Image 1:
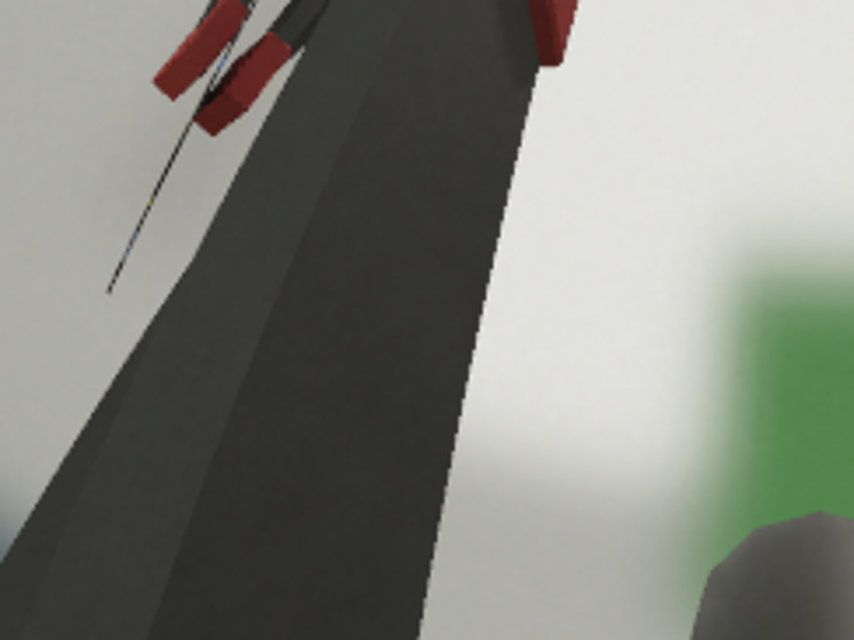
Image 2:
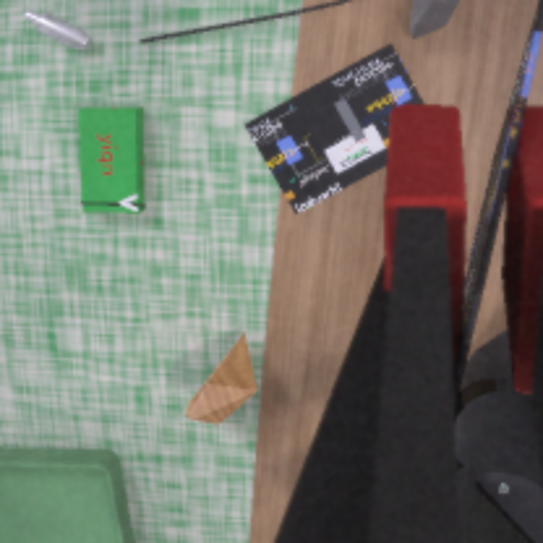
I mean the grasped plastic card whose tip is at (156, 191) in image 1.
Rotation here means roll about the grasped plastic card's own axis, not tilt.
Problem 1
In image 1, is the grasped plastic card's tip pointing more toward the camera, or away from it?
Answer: Toward

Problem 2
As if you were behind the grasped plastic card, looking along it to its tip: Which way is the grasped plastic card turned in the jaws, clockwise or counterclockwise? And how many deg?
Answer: 13 deg clockwise

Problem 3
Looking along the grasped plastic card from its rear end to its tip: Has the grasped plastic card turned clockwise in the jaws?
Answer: Yes

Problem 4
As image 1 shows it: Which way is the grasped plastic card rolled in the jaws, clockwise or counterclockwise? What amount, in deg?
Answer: 13 deg counterclockwise

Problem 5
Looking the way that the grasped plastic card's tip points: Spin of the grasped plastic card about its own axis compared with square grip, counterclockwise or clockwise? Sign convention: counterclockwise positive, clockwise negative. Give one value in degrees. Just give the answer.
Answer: -13
